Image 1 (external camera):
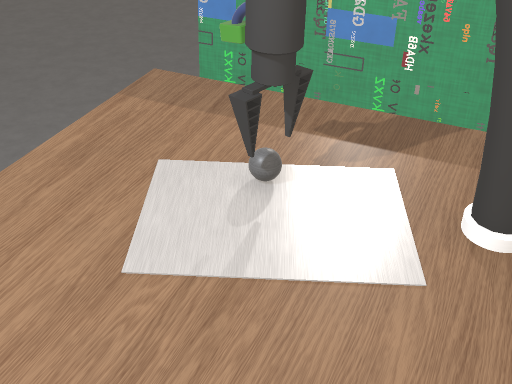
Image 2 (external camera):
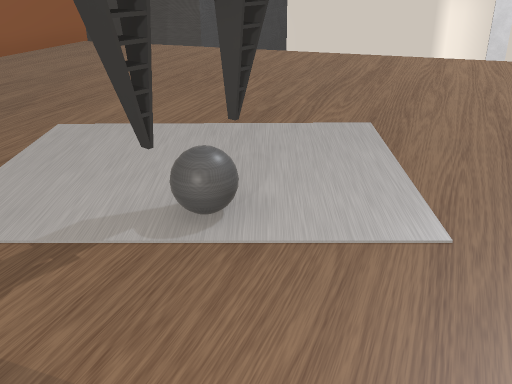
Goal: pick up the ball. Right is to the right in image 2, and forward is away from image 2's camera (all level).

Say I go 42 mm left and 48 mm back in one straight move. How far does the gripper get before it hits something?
All the way
